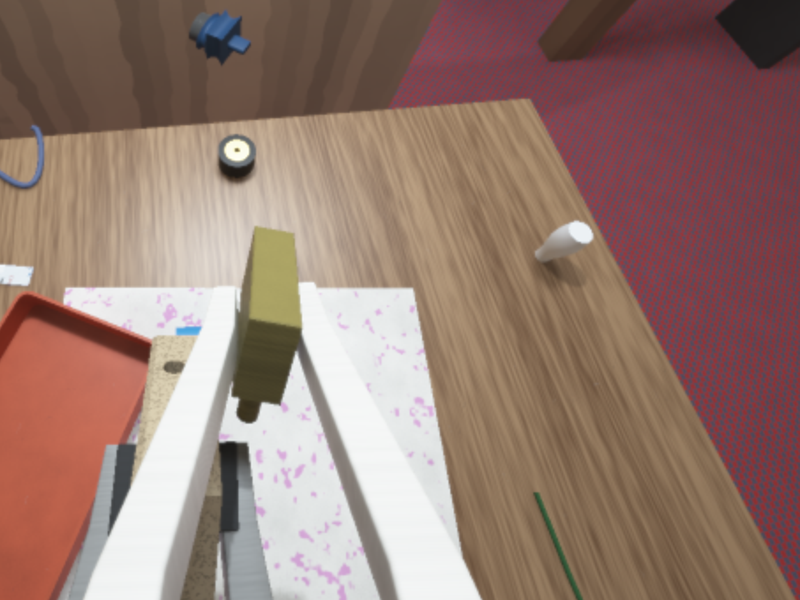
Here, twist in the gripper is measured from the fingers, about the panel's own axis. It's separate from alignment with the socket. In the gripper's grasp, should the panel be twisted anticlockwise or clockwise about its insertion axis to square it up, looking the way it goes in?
Anticlockwise

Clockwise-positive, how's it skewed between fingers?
+2°

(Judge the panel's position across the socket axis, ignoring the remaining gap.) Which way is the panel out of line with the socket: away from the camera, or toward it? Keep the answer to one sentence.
It is out of line away from the camera.

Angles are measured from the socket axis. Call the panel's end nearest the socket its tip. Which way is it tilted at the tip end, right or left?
left

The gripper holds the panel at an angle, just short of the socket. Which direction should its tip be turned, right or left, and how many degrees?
Right, 6 degrees

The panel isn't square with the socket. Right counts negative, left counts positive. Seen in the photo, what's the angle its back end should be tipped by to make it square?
6°

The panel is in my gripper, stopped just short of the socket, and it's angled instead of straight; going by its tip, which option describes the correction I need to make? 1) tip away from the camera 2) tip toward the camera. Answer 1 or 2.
2

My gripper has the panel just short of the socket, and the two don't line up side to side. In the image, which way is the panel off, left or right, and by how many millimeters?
Right, 25.1 mm

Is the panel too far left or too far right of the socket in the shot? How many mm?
Right, 25.1 mm

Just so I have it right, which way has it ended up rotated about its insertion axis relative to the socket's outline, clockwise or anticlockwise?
Clockwise

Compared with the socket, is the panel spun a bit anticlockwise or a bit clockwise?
clockwise
